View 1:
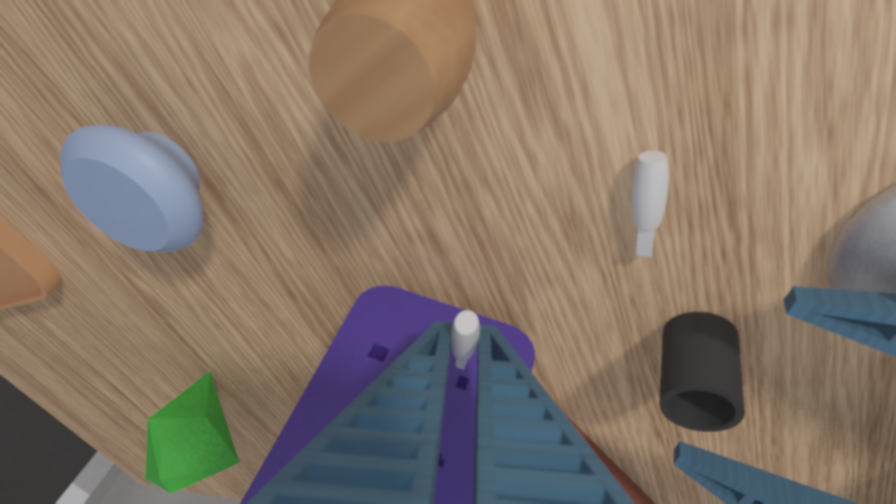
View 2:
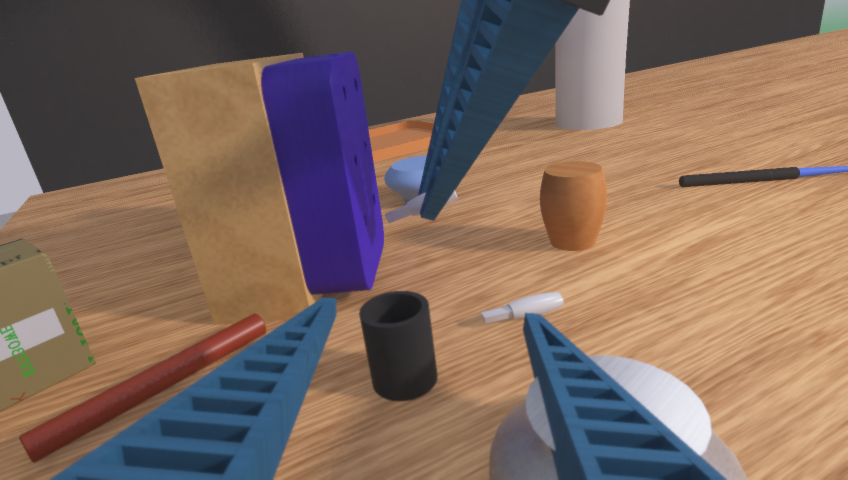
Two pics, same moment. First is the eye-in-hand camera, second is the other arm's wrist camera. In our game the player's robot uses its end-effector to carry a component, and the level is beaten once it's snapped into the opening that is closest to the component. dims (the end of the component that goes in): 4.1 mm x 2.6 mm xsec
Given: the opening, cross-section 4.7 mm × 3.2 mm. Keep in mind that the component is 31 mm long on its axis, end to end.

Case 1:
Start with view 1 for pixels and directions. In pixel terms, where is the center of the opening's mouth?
[462, 381]

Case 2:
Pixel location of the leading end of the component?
[462, 362]

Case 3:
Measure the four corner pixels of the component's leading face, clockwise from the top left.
[460, 354], [468, 357], [464, 369], [455, 366]

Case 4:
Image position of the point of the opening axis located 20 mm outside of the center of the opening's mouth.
[473, 344]

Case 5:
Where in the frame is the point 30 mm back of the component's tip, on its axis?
[466, 324]

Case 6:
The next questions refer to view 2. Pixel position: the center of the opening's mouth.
[365, 220]

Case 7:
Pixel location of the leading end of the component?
[387, 218]

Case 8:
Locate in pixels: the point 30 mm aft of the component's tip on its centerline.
[451, 192]

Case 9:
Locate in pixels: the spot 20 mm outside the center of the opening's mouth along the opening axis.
[412, 216]

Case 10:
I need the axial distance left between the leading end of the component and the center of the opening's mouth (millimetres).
8.9 mm

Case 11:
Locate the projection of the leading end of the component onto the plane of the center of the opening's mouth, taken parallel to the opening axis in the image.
[366, 220]

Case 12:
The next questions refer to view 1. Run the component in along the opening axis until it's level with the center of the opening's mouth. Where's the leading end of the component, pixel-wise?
[457, 377]

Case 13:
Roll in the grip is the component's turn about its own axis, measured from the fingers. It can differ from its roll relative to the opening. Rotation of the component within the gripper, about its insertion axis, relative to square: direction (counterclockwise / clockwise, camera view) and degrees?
clockwise, 15°

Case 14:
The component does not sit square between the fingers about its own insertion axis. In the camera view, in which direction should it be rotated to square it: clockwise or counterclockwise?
Counterclockwise

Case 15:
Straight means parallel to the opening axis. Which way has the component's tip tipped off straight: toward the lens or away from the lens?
Away from the lens, by 16°.

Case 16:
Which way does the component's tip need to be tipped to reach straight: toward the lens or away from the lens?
Toward the lens, by 16°.

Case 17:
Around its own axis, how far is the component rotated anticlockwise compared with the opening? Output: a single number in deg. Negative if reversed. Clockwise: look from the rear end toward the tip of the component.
-1

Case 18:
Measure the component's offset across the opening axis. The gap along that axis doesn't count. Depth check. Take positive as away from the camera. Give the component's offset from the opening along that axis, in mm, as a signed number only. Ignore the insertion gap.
+0.9

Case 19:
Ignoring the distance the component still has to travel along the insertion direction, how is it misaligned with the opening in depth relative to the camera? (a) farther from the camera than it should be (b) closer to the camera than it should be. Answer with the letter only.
a

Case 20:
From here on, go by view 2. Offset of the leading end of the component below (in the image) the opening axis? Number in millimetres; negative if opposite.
0.1
